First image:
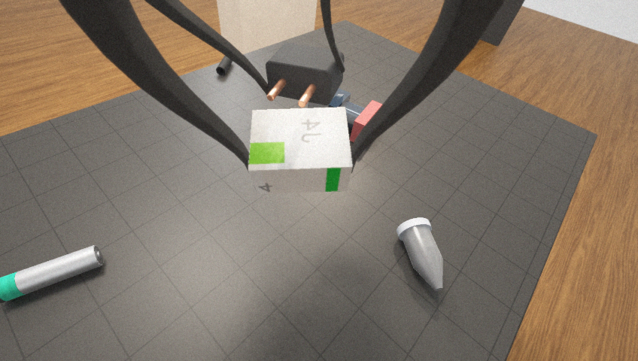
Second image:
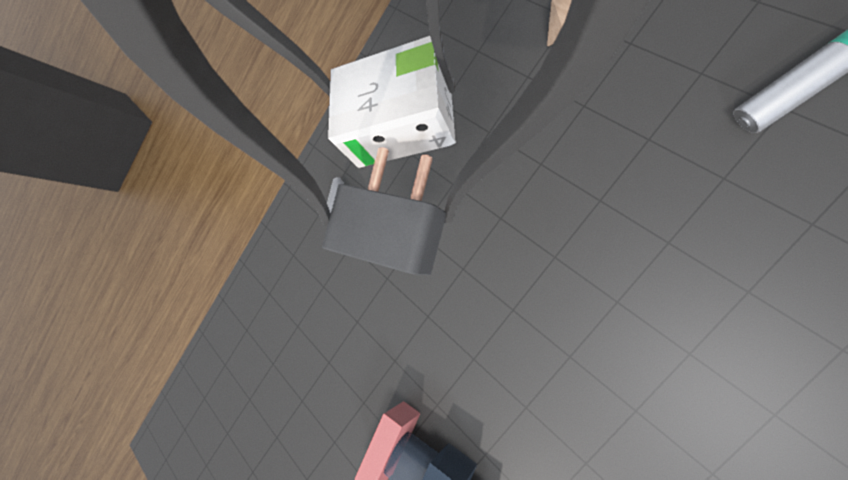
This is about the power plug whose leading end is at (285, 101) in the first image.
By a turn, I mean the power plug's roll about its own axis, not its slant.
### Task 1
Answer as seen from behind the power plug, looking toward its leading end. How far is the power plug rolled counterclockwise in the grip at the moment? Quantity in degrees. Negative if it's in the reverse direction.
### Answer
23

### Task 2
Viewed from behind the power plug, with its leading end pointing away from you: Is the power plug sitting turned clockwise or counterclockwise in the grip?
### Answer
Counterclockwise

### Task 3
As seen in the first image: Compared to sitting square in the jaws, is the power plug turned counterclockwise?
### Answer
No

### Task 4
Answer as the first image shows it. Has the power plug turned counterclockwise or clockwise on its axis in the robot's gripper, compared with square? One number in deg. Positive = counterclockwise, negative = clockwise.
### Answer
-23
